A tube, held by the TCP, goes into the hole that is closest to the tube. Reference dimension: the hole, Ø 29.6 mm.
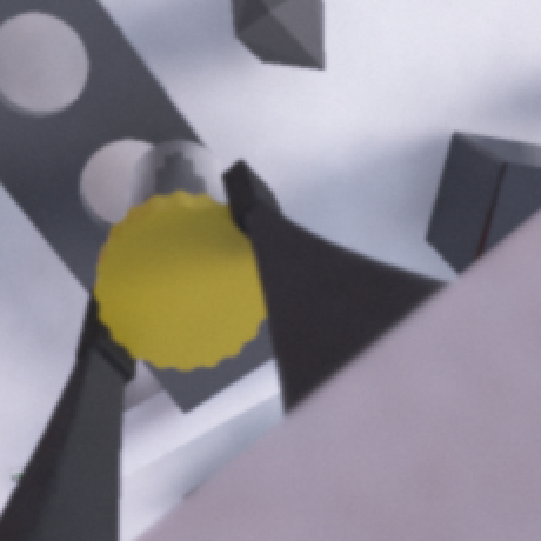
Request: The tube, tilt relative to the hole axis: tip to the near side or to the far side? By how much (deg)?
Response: 0°

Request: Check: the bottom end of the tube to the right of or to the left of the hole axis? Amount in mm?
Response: Right, 14 mm

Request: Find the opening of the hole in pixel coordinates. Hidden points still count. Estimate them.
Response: (129, 189)

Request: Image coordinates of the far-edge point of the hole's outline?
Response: (127, 236)

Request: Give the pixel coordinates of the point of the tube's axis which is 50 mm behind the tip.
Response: (181, 251)

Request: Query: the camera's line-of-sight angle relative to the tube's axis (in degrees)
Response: 17°

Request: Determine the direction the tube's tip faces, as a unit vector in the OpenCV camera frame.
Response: [0.00, -0.21, 0.98]

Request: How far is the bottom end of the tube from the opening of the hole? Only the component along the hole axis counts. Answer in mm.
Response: 1 mm

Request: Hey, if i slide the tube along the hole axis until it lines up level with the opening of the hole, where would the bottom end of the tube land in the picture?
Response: (178, 185)
